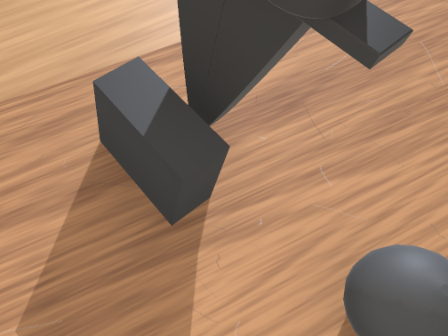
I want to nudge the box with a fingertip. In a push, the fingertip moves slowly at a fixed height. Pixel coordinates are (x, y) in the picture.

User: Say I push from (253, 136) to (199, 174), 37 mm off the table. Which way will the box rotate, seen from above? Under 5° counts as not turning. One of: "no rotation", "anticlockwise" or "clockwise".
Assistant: clockwise
